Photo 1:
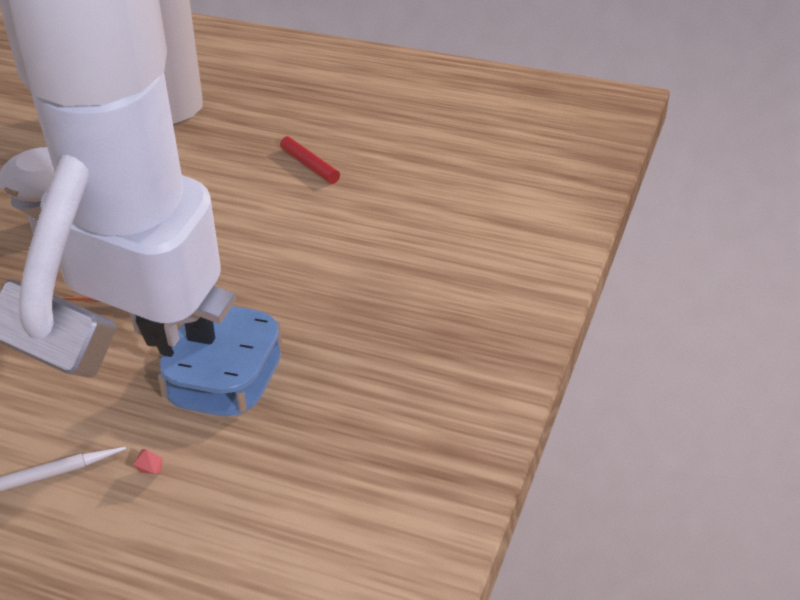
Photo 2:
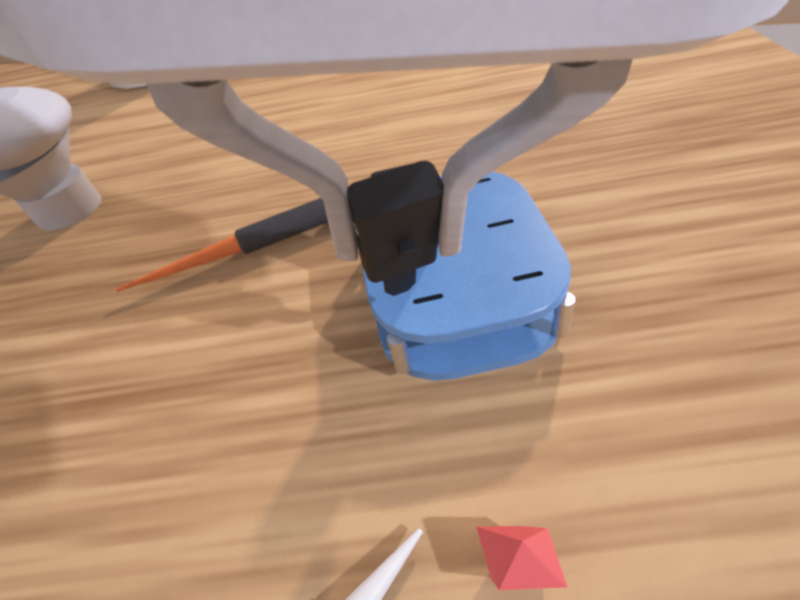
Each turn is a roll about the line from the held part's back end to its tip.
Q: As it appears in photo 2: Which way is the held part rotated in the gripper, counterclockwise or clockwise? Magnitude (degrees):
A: Counterclockwise, 18°
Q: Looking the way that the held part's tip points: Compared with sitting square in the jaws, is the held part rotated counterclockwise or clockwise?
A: Counterclockwise
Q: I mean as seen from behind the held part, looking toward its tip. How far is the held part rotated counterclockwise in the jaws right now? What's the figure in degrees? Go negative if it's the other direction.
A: 18
